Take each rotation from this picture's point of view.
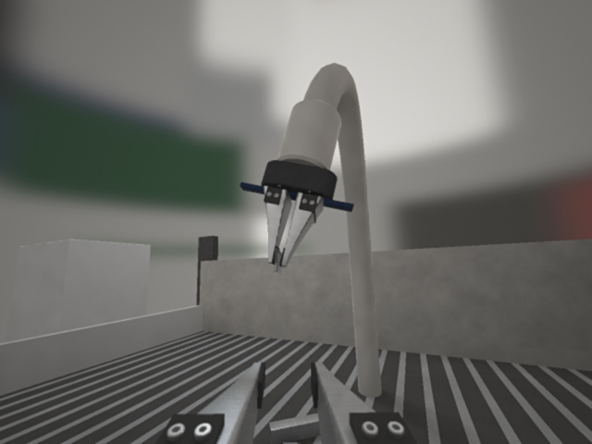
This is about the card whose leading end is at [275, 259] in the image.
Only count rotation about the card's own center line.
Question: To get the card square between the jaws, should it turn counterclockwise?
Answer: no
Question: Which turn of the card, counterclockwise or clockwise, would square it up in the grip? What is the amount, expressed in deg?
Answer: clockwise, 15°
